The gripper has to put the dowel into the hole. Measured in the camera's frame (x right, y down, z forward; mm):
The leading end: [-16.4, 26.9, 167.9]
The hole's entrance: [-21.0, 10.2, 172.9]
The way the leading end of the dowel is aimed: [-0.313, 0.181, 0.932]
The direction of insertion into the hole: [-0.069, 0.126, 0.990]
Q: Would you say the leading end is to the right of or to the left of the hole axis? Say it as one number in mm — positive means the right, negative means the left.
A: +4.4

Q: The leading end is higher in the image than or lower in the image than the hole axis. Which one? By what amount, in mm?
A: lower, 17.2 mm

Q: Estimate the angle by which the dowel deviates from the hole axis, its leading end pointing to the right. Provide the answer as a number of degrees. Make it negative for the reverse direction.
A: -14

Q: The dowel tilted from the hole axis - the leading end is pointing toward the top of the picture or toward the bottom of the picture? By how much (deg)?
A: down, 4°
